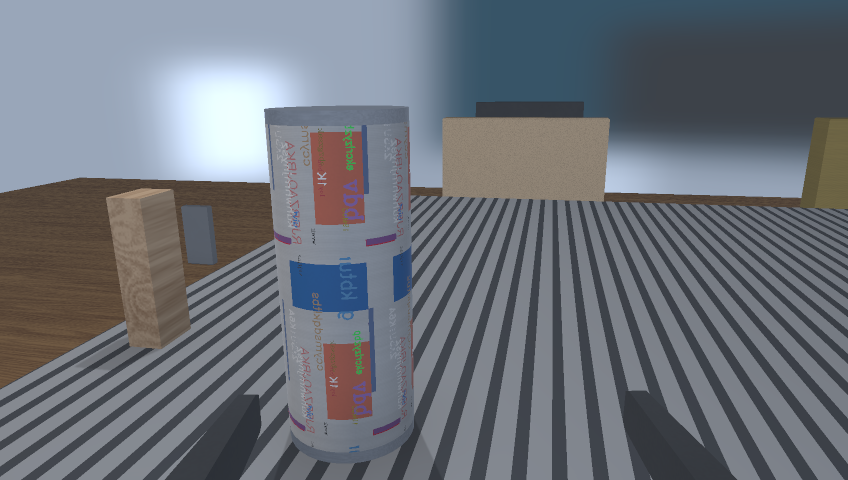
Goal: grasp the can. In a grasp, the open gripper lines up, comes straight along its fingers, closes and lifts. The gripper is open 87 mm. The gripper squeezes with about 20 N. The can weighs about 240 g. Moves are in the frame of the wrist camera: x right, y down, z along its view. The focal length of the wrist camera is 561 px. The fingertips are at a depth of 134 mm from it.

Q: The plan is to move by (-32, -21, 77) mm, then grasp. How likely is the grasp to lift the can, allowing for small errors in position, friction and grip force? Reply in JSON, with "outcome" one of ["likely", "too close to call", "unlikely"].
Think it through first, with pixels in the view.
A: Open fingertips: (235, 292) and (466, 290)
Their height above the table: 67 mm
Way in: clear.
The fingers overlap it by 11 mm from their tips.
They meet a corner or a slope.
That's too steep for friction to hold.
Answer: {"outcome": "unlikely"}

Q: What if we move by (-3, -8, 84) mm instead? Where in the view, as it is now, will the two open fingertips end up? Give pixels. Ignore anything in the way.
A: (314, 324) and (538, 322)

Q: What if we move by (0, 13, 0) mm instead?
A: (260, 463) and (624, 460)

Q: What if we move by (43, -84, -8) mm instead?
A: (441, 44) and (829, 40)

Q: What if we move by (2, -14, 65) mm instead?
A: (318, 315) and (563, 313)

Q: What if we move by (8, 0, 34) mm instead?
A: (319, 374) and (609, 372)

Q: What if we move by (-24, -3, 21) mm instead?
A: (197, 373) and (511, 370)

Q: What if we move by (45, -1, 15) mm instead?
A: (446, 388) and (774, 384)

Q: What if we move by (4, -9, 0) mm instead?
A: (278, 371) and (642, 367)
